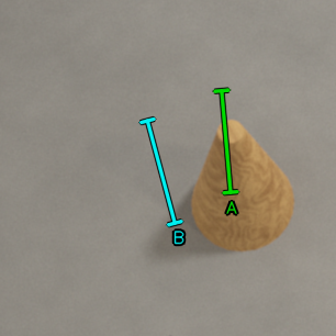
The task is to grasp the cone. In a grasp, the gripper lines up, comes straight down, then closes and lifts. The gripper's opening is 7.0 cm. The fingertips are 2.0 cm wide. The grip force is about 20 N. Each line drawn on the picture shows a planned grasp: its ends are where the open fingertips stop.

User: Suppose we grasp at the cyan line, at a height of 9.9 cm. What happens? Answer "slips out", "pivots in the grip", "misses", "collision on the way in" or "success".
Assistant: misses
